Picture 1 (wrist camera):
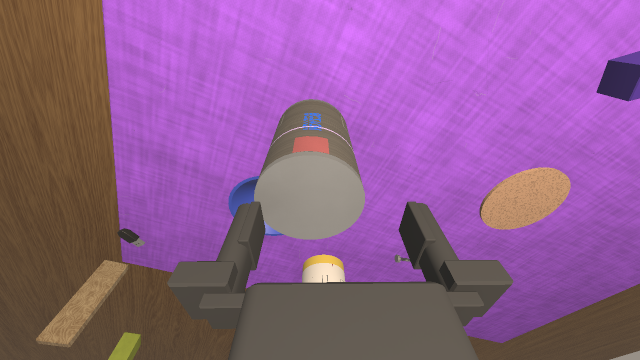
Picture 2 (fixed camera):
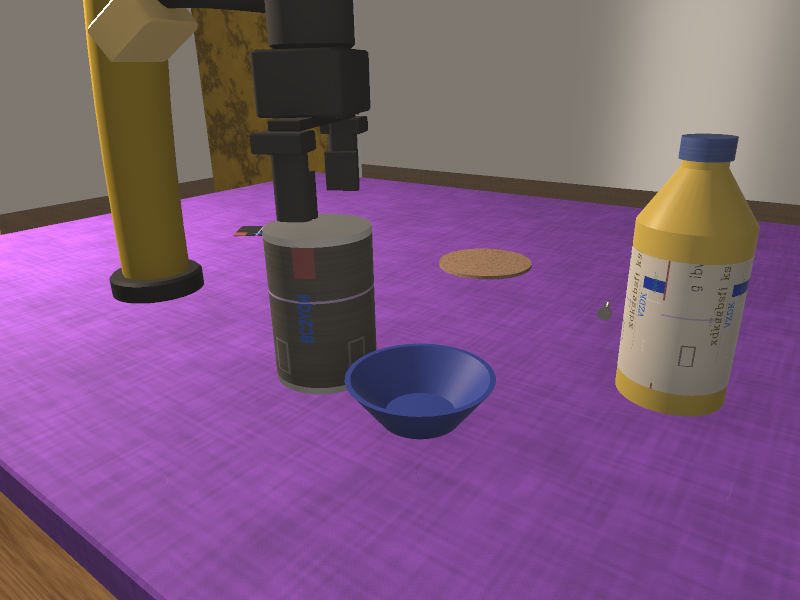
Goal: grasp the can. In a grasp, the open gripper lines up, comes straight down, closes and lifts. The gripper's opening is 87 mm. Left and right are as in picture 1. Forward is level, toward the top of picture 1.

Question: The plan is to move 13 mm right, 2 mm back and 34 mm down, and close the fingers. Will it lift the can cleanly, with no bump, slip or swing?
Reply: No.
